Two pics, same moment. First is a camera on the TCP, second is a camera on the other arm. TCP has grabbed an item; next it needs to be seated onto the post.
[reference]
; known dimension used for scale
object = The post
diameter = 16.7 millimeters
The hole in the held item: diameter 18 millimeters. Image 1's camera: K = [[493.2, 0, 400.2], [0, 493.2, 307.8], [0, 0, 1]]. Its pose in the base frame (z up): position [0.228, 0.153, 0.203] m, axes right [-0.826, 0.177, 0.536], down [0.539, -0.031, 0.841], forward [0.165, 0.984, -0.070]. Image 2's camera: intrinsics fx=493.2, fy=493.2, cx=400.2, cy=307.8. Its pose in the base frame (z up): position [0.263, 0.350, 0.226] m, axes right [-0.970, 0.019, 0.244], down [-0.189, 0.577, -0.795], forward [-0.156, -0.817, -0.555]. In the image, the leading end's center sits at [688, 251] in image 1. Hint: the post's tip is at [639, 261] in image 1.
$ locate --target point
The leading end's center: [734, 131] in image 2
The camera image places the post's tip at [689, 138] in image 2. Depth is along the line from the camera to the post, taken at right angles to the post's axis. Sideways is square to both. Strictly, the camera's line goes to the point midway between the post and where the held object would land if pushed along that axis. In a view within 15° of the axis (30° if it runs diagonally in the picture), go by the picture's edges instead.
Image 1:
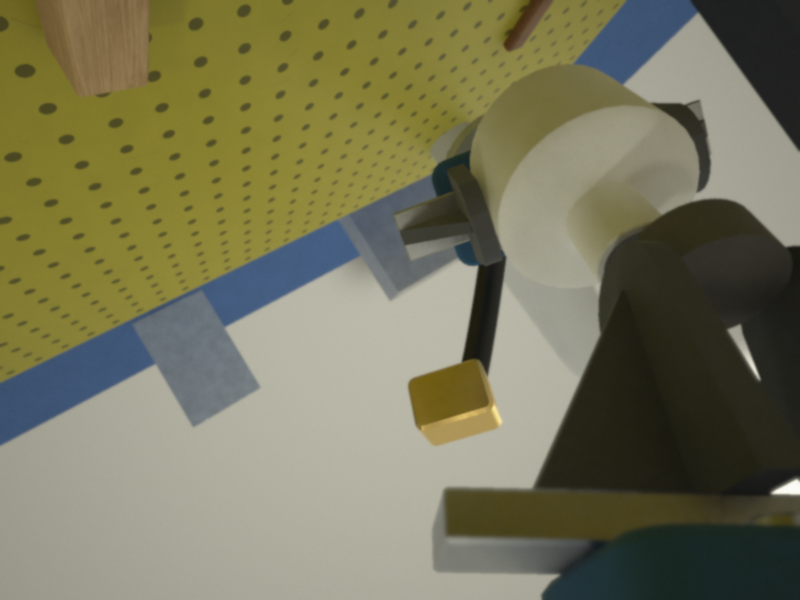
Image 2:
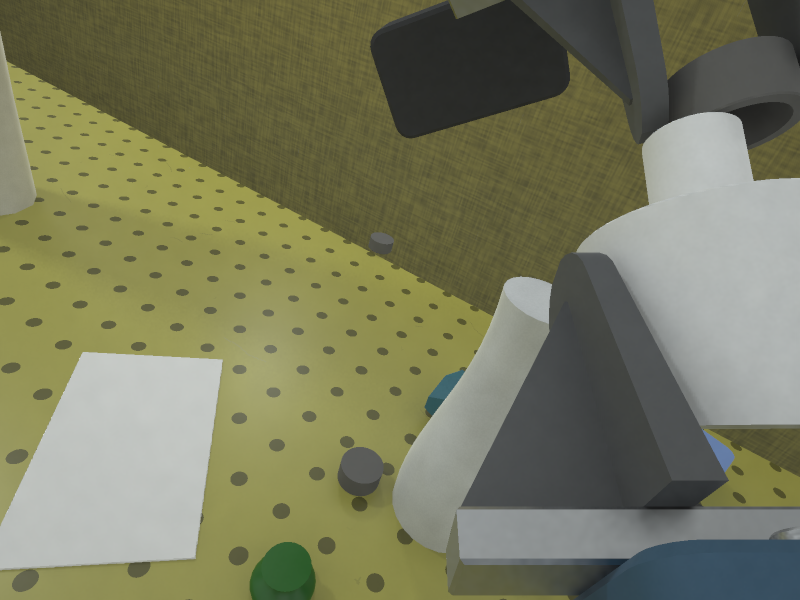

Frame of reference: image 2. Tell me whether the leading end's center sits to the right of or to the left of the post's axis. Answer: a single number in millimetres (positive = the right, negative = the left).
7.2
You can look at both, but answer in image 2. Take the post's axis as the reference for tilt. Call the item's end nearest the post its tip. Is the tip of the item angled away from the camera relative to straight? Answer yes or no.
yes
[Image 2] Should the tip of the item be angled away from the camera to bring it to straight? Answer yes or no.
no
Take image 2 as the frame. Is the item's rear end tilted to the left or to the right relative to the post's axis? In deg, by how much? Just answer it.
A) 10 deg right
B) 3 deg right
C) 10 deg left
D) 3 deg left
D
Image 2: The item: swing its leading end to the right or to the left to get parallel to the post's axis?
left
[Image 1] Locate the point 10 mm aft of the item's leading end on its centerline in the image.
[713, 285]
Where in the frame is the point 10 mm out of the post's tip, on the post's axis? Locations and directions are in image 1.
[665, 292]
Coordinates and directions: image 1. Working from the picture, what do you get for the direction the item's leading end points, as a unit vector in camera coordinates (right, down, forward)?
[-0.02, -0.68, 0.74]
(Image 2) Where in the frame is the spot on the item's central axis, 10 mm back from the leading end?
[722, 86]
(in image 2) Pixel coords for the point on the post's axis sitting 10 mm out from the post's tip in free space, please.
[682, 93]
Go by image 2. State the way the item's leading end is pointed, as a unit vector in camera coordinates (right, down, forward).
[0.08, 0.97, -0.22]
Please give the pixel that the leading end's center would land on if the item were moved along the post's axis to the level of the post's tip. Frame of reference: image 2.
[735, 136]
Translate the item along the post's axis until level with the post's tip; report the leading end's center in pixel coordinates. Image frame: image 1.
[684, 248]
